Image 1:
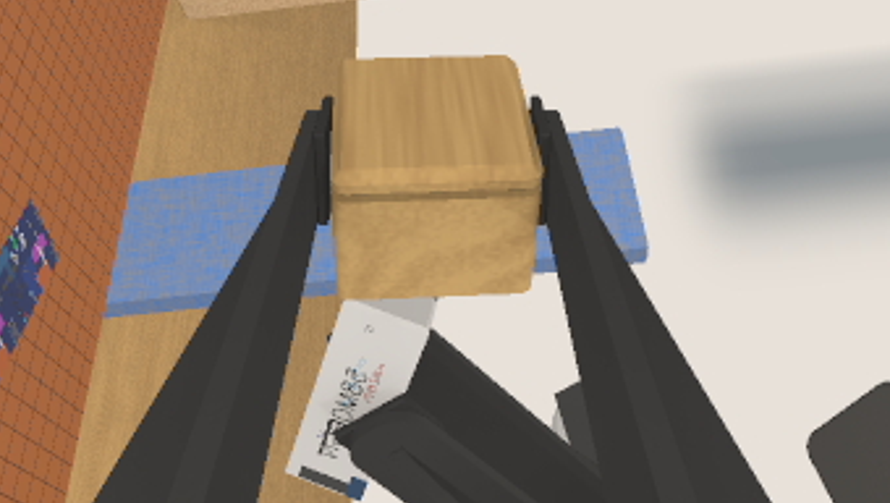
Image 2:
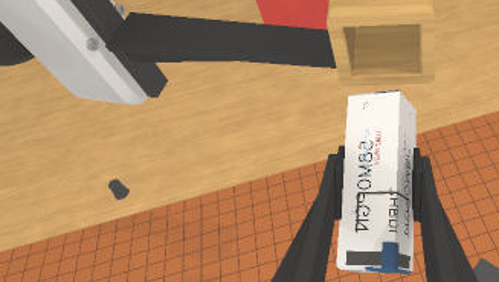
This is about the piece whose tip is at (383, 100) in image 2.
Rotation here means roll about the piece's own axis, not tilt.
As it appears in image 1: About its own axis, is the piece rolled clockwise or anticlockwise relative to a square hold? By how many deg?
clockwise, 21.2 deg
